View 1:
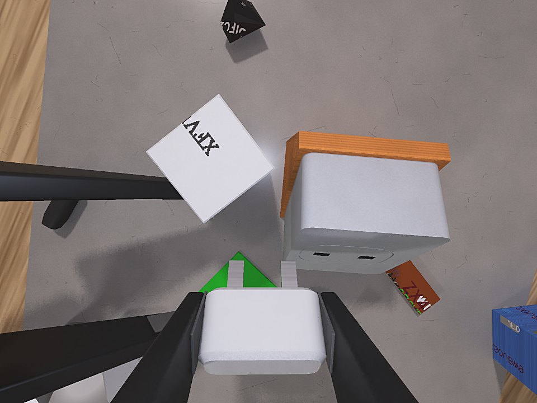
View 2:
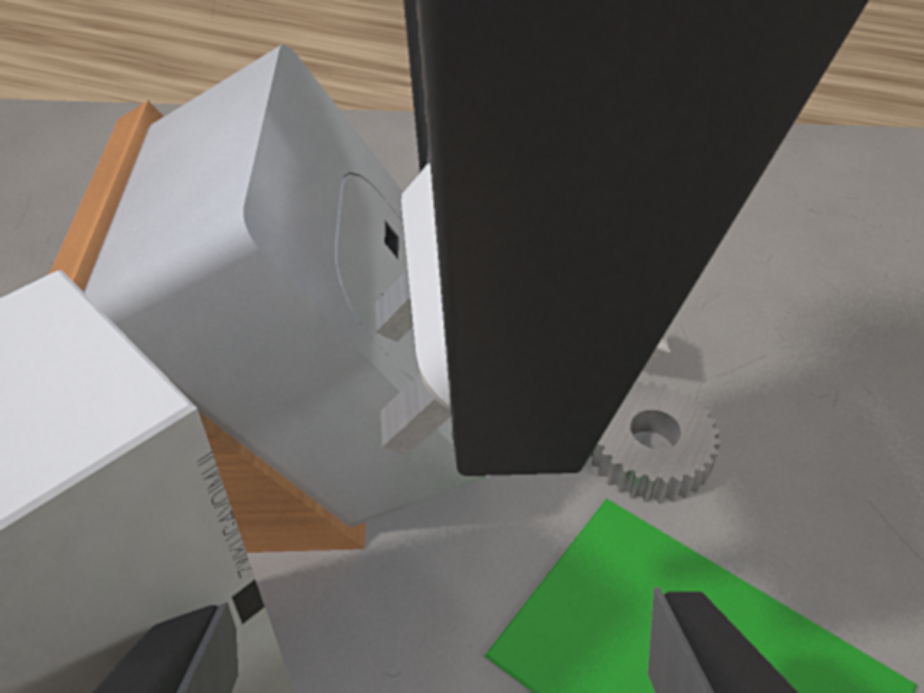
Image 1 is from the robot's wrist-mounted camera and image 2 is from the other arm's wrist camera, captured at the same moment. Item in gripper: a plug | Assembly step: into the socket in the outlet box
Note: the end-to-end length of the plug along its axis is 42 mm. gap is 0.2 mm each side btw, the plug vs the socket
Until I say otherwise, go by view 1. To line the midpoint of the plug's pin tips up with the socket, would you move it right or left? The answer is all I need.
Right
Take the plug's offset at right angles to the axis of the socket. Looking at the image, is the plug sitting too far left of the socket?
Yes
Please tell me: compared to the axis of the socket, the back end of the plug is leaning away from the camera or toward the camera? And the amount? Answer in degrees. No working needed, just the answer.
Toward, 20.4°
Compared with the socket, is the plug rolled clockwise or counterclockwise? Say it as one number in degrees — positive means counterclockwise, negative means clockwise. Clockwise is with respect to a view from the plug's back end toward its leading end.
2.4
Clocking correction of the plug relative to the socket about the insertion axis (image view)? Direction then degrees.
CW 2.4 deg
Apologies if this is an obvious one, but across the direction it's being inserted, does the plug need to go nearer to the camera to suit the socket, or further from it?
further
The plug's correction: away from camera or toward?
Away from the camera.
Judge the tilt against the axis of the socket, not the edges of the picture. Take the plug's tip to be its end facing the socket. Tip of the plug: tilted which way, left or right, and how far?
6.1° to the left
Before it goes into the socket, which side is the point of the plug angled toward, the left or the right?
It's angled toward the left.
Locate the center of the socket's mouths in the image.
[344, 256]
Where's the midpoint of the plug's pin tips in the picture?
[262, 262]
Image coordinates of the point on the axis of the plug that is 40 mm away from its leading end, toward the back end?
[262, 360]
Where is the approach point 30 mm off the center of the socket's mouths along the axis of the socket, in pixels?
[346, 322]
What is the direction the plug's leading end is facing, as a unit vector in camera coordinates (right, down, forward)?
[-0.01, -0.72, 0.70]
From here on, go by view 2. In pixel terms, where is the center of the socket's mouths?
[390, 276]
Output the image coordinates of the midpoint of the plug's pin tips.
[387, 376]
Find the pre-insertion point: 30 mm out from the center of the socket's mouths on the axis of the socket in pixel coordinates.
[529, 210]
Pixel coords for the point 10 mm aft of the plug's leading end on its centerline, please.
[428, 336]
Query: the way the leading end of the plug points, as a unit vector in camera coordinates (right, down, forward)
[-0.63, 0.59, 0.51]
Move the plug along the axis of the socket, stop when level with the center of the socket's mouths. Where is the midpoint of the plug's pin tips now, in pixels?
[339, 397]
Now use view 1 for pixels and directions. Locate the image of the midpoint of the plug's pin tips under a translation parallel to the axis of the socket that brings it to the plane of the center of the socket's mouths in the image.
[263, 242]
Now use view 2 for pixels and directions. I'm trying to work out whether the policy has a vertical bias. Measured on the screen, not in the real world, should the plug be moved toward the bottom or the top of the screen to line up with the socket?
Top
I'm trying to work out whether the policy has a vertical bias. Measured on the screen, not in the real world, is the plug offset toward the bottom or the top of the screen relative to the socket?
Bottom
